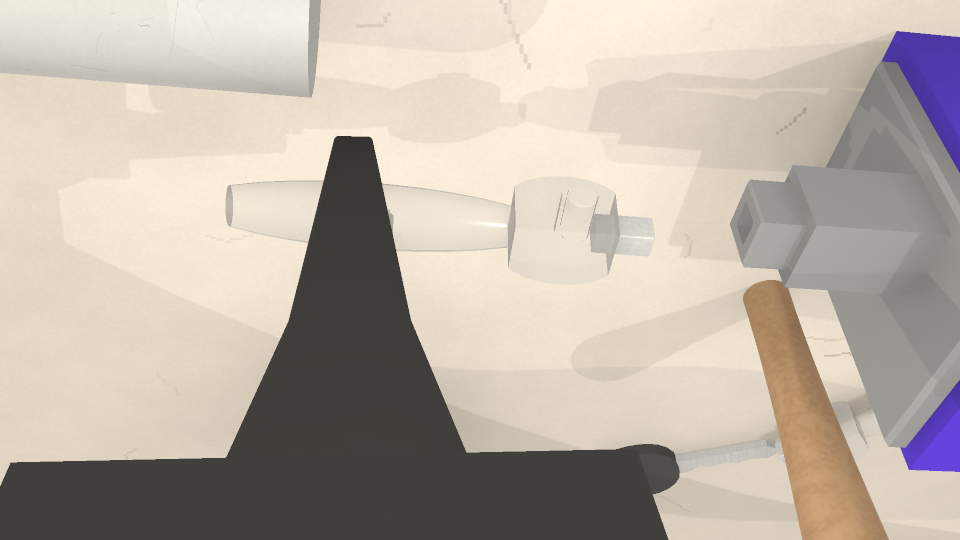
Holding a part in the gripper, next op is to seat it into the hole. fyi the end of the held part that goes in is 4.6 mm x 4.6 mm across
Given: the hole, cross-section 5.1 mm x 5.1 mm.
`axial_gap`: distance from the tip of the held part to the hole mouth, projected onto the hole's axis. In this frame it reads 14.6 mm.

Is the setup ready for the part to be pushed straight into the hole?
No. Tilt the part's tail end 3.2° towards the camera, pivoting on its tip. Roll it 3.2° counterclockwise, as seen from its tail end. Shift the part 3.2 mm up in the image and 1.8 mm towards the camera. Then slide it straight in.
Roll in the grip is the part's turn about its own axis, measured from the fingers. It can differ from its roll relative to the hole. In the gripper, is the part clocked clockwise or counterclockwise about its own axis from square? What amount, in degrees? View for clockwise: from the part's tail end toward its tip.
clockwise, 18.2°
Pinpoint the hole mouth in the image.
(744,223)
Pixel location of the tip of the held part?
(650,237)
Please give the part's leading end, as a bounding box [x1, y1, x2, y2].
[646, 216, 655, 257]
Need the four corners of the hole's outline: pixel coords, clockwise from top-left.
(746,200), (753,222), (743,246), (736,223)
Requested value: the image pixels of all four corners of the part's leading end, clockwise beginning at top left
(652,216), (655,238), (648,257), (646,236)
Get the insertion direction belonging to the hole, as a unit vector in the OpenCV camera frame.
[0.99, 0.06, 0.12]
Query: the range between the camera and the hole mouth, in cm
16.1 cm
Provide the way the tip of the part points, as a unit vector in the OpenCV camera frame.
[1.00, 0.07, 0.06]
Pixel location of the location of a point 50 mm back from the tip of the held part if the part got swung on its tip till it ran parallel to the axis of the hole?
(334,216)
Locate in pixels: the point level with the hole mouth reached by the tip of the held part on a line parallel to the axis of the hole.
(738,243)
